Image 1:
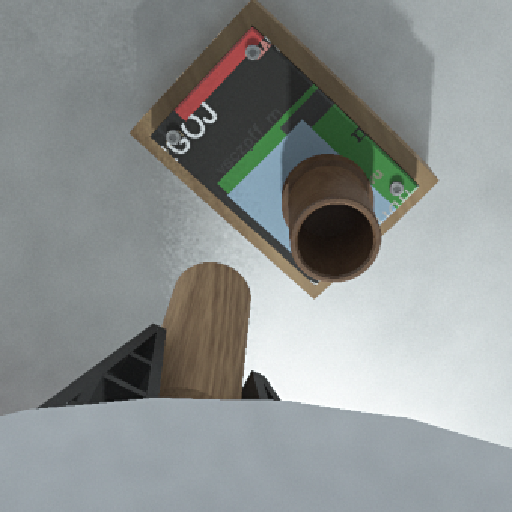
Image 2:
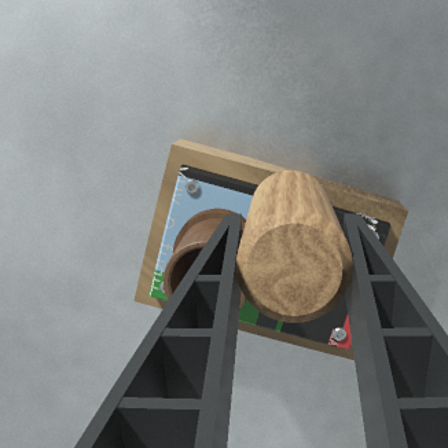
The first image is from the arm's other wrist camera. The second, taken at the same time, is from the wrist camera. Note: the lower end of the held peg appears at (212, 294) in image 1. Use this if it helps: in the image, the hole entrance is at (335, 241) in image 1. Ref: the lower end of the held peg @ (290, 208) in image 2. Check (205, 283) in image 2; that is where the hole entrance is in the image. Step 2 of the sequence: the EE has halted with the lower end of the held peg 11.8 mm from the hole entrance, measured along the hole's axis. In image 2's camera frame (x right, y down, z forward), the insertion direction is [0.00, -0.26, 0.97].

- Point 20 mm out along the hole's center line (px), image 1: (342, 270)
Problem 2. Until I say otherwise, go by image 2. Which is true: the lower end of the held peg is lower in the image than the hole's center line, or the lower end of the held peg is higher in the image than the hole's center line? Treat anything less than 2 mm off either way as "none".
Higher
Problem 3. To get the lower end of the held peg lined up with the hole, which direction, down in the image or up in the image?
Down
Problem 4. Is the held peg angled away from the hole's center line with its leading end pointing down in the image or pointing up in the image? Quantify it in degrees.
1 degree down
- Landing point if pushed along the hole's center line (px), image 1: (216, 275)
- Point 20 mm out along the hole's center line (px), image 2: (197, 307)
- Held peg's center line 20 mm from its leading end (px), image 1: (204, 331)
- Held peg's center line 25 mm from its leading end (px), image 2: (291, 227)
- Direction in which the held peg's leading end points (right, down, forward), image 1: [0.11, -0.22, 0.97]
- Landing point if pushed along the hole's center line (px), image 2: (289, 199)
